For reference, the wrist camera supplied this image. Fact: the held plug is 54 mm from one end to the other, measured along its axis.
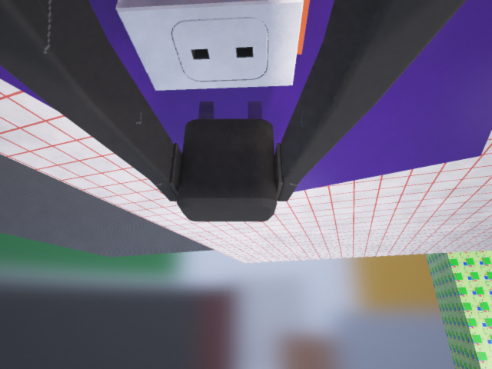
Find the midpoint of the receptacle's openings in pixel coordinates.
(222, 53)
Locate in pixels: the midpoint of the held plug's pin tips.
(231, 103)
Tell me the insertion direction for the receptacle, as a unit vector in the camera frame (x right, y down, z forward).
[0.00, -0.91, 0.41]
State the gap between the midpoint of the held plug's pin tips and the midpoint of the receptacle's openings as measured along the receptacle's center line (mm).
28.5 mm
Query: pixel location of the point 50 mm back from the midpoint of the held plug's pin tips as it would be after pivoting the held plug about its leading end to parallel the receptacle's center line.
(227, 204)
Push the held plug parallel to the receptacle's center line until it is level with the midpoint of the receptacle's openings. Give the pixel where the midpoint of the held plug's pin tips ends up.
(232, 59)
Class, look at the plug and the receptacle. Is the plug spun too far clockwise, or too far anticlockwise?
clockwise
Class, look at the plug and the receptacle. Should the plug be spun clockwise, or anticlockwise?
anticlockwise
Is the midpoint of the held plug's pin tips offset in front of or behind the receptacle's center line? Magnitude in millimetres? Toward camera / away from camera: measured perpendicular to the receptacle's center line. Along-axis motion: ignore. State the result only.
behind, 3.0 mm
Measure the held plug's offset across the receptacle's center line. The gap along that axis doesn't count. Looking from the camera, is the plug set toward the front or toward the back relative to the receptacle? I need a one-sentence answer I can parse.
It is set toward the back.
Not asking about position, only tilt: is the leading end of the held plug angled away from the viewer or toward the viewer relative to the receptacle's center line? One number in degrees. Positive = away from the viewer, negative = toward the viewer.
0
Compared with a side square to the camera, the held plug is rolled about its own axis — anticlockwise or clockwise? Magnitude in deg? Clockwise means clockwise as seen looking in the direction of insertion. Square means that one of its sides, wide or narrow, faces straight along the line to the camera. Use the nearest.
anticlockwise, 4°
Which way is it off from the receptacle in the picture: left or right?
Right
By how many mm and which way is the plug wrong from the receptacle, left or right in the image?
5.1 mm right
